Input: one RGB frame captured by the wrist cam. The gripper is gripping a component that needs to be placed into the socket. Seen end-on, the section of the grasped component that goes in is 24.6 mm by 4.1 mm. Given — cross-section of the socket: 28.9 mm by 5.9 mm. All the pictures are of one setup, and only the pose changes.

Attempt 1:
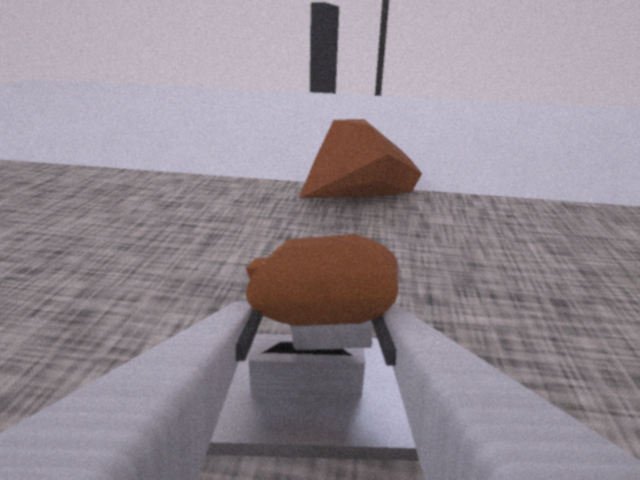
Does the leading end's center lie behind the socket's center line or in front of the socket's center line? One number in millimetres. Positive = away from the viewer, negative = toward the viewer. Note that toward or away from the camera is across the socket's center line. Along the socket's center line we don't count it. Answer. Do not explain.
-0.7

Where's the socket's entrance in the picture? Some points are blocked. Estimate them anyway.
(307,348)

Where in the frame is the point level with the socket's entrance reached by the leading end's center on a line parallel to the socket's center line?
(333,350)

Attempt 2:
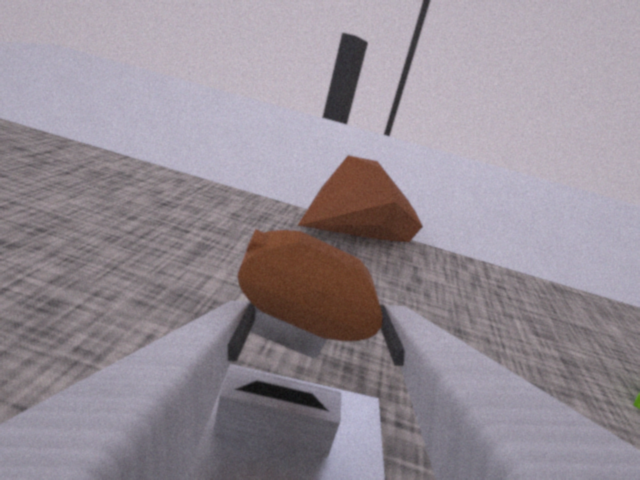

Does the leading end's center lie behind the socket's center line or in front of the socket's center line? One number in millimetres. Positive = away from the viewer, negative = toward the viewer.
+11.1

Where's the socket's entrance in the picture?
(283,393)

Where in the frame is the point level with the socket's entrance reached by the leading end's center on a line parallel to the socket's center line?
(274,365)

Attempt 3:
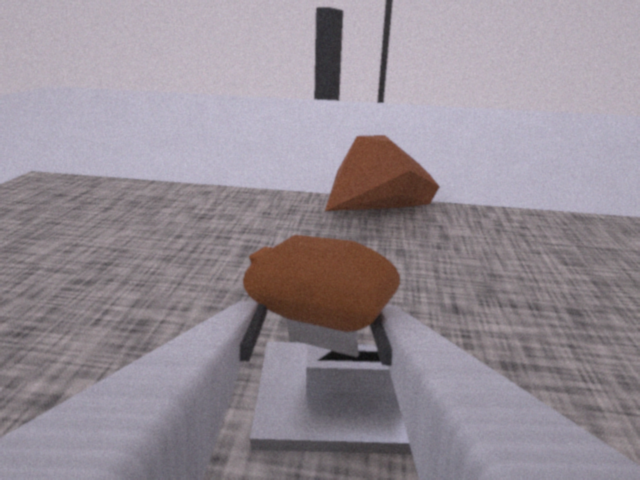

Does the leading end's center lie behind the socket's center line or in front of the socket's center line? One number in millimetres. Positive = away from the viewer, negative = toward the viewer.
-13.4

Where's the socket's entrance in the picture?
(357,356)

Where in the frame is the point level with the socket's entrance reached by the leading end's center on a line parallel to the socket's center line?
(323,381)

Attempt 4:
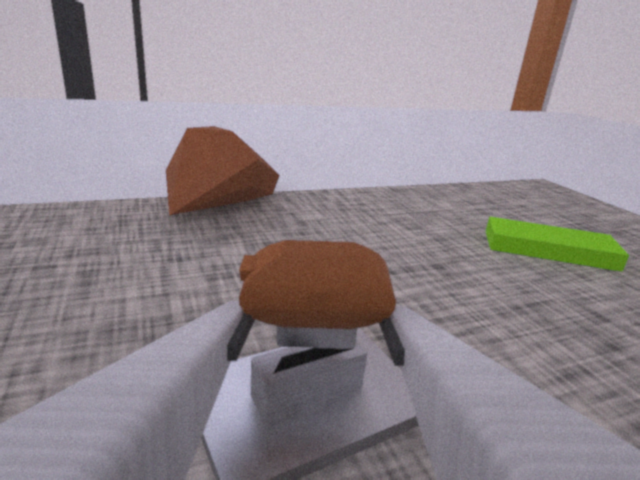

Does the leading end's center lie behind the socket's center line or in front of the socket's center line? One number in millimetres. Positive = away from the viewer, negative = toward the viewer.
+2.4

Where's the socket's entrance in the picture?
(311,355)

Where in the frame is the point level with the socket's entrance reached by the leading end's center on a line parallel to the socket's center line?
(315,350)

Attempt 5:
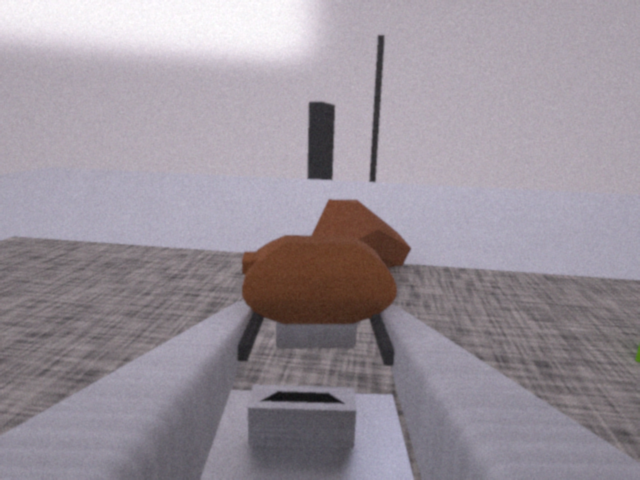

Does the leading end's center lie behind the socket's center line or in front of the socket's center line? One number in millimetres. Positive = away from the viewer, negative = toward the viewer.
-5.8

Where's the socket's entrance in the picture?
(302,397)

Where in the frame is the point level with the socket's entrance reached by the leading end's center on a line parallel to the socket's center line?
(313,408)

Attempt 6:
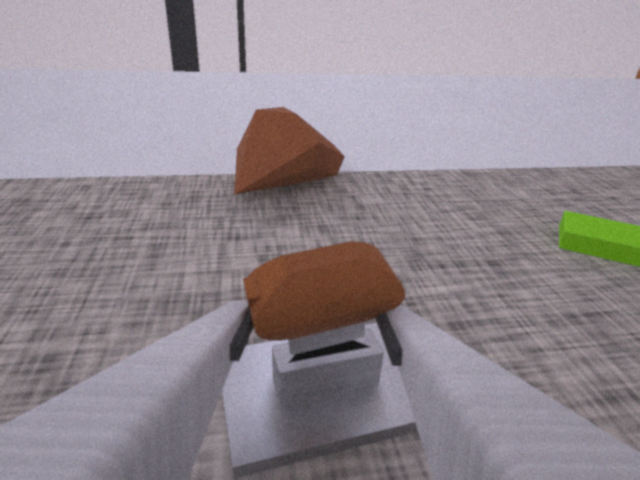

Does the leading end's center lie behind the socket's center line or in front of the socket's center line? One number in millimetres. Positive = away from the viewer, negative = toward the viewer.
-2.6

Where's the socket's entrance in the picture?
(328,348)

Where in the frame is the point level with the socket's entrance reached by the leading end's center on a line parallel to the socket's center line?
(325,354)

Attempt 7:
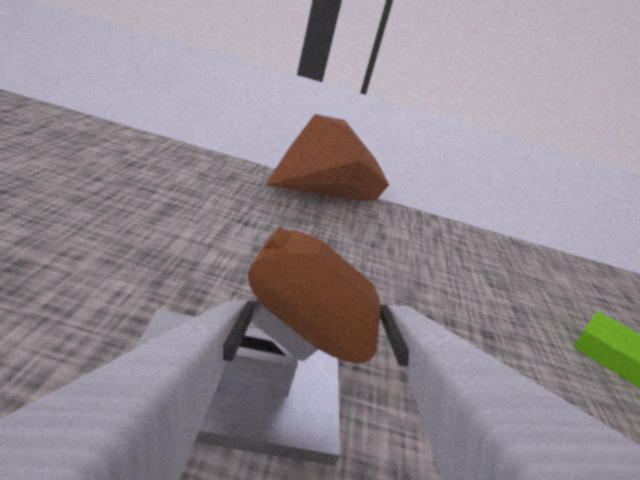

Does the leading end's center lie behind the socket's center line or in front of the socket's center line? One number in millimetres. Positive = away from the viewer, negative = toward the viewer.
-0.2

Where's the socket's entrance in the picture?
(244,341)

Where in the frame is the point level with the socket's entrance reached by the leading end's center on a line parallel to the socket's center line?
(271,347)

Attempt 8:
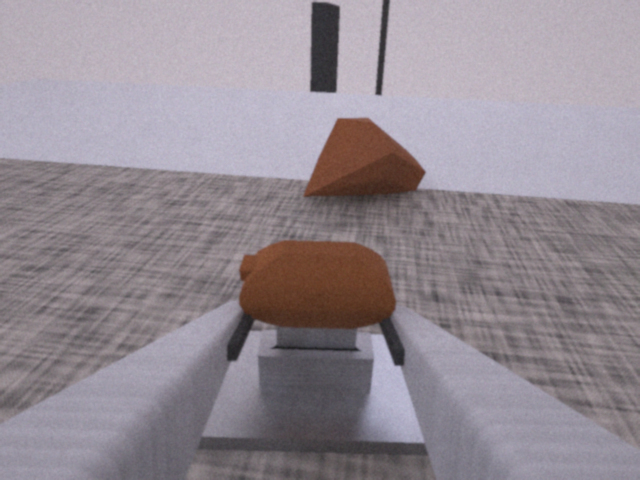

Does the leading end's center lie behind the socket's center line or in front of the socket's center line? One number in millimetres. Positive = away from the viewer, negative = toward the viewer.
0.0

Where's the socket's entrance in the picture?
(316,343)

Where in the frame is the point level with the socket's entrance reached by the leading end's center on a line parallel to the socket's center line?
(316,343)
